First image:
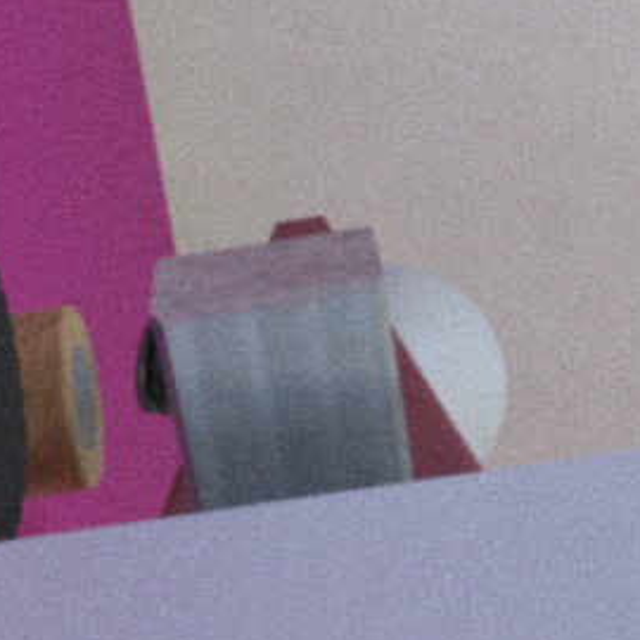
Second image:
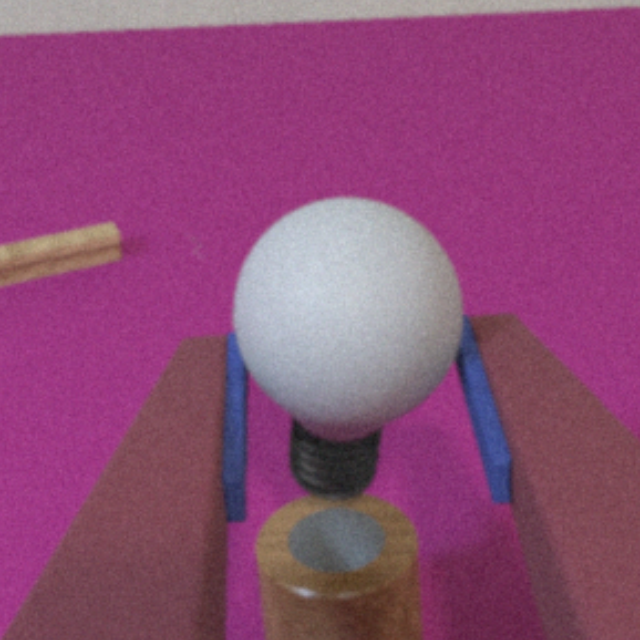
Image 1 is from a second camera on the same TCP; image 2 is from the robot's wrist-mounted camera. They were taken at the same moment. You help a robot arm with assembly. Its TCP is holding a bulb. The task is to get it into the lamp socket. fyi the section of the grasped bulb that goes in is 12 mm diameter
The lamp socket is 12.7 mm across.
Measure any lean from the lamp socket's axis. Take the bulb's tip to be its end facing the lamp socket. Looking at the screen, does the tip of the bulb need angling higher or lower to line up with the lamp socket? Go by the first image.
Lower
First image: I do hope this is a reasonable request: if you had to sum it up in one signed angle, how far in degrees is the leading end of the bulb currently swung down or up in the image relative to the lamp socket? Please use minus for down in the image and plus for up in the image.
+13°
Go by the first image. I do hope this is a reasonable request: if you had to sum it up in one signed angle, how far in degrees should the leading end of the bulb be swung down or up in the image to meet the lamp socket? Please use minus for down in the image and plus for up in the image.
-13°
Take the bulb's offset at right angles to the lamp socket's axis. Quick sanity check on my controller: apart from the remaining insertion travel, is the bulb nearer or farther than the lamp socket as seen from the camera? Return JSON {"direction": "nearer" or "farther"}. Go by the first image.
{"direction": "farther"}
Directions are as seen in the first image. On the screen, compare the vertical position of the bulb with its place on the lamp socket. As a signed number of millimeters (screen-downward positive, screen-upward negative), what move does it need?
+2.4 mm
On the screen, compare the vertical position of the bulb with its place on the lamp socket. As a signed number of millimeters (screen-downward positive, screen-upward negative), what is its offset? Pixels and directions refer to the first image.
-2.4 mm
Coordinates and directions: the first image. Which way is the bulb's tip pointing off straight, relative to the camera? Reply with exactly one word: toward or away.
away
